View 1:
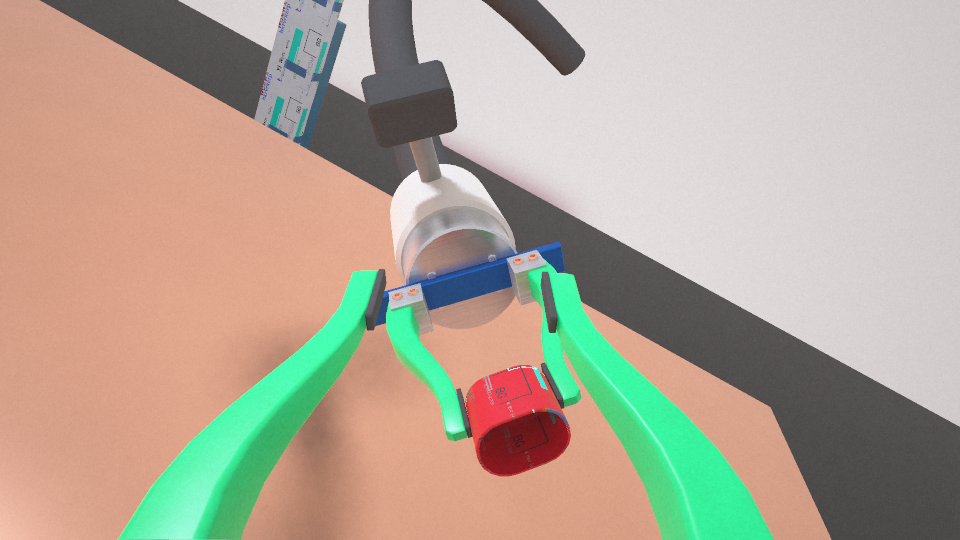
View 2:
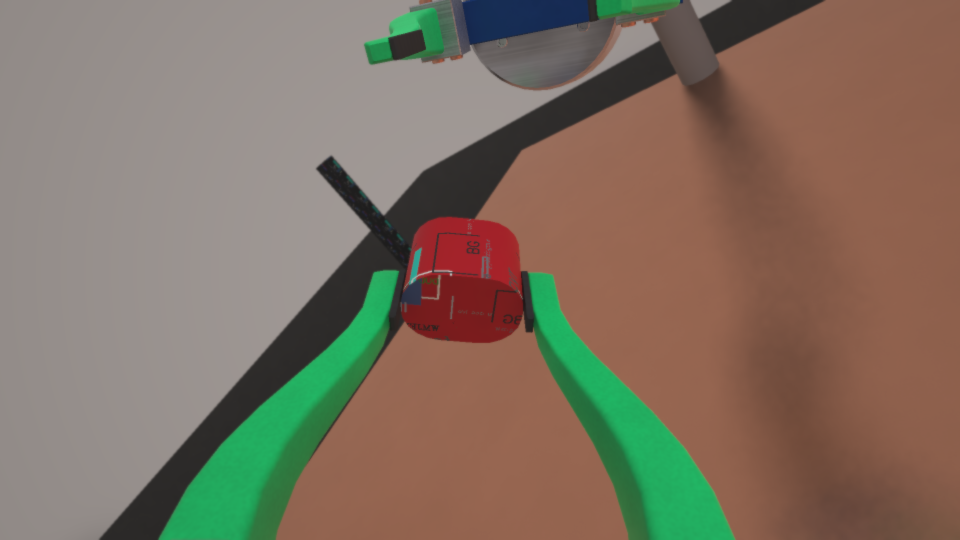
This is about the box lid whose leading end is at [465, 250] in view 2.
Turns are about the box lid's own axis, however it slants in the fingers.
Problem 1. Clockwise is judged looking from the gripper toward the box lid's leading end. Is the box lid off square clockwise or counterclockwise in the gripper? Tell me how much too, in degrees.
5° clockwise
